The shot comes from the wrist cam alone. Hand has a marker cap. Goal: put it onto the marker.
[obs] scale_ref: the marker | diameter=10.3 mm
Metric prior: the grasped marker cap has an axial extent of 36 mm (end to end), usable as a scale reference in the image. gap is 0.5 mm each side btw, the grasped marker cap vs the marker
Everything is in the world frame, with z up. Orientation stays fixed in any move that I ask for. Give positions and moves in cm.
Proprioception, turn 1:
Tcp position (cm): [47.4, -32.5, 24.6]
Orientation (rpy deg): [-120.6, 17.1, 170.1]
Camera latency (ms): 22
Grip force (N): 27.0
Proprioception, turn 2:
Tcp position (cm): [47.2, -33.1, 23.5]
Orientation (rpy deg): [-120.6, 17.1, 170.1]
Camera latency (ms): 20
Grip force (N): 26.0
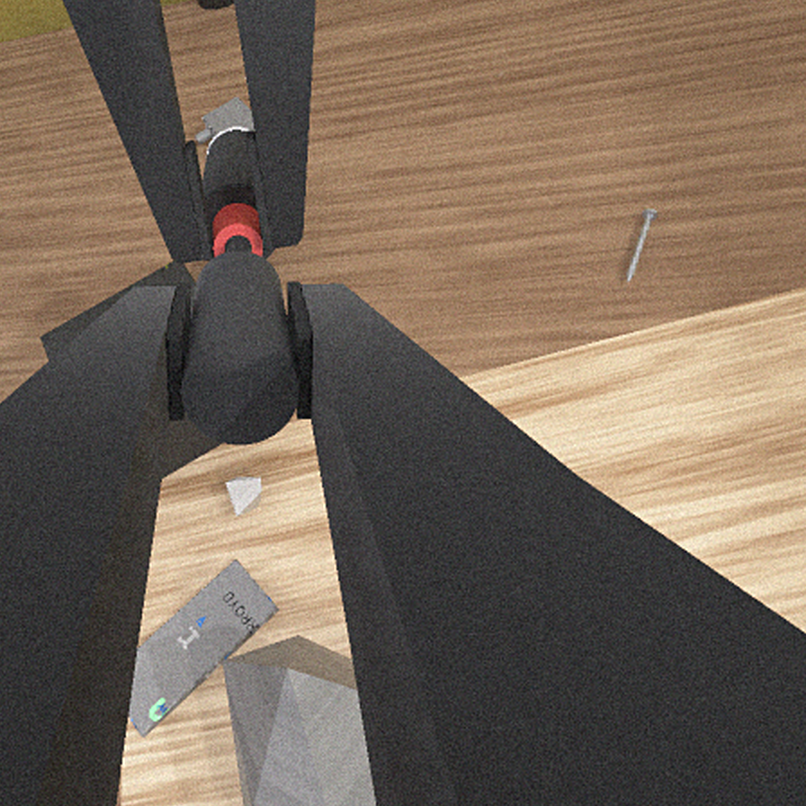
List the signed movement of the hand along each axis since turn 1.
[-0.2, -0.6, -1.1]

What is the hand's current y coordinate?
-33.1 cm
